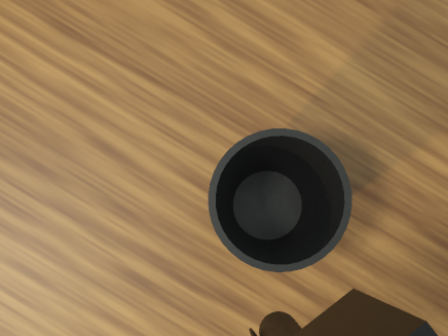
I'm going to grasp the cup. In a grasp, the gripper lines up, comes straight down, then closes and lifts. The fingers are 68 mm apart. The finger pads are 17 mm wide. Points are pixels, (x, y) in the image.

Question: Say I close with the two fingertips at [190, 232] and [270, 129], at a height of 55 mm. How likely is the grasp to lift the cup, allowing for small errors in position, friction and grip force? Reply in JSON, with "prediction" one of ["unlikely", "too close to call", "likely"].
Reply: {"prediction": "too close to call"}
